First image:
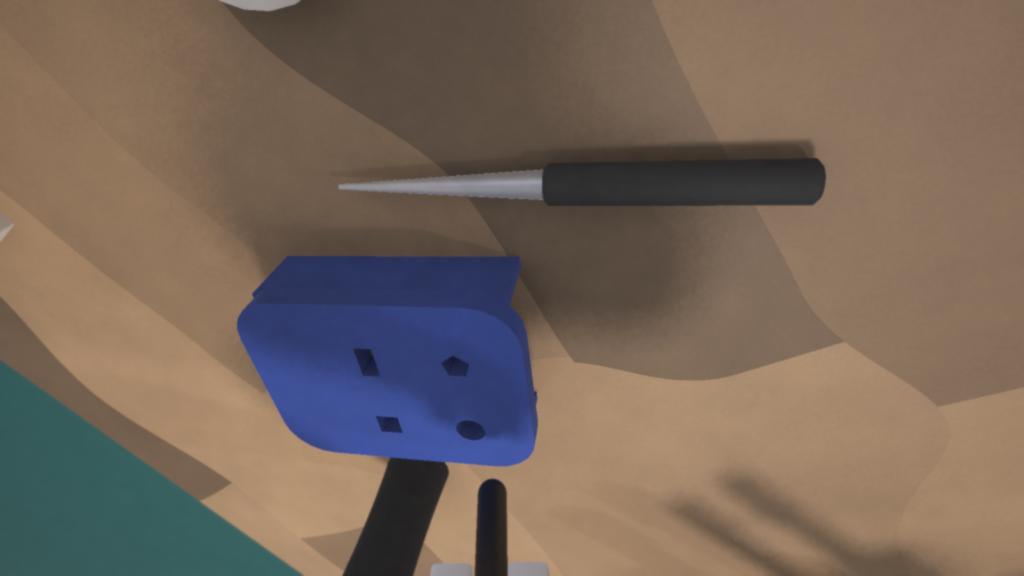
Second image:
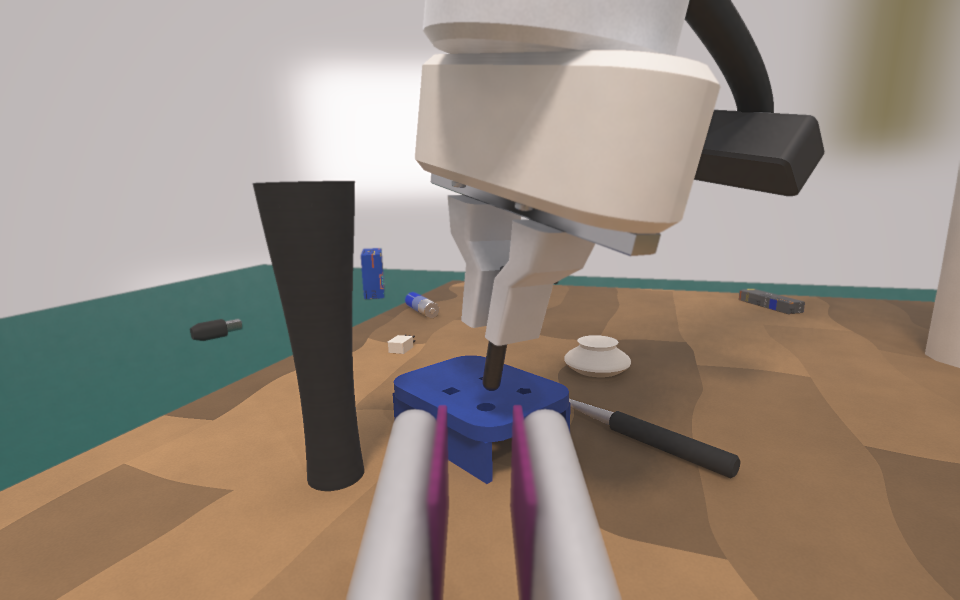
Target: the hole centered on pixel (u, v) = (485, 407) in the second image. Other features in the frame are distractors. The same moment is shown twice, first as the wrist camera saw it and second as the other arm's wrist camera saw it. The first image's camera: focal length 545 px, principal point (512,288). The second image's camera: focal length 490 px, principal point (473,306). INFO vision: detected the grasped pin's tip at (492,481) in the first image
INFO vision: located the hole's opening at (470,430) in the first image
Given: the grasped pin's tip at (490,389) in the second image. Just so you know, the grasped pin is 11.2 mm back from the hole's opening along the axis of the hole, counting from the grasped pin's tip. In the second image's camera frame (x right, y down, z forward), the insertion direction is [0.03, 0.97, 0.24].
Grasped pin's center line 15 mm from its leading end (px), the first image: (491,540)
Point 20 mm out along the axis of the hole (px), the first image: (449,500)
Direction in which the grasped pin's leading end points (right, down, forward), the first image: [-0.02, -0.55, 0.83]
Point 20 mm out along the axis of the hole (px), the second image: (484,359)
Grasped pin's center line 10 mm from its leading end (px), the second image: (494,366)
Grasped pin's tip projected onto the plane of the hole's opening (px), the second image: (490,416)
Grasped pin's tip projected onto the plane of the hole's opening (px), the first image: (501,444)

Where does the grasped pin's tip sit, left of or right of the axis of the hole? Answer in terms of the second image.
Right

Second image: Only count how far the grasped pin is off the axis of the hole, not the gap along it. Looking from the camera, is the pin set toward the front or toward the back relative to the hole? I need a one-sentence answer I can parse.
It is set toward the front.

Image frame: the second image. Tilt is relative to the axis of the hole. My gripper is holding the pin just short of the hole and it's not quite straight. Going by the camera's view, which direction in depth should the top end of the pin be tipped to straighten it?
Away from the camera

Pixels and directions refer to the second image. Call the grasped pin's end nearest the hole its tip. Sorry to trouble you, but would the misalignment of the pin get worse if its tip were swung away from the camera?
Yes

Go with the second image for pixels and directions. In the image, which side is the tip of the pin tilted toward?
Left
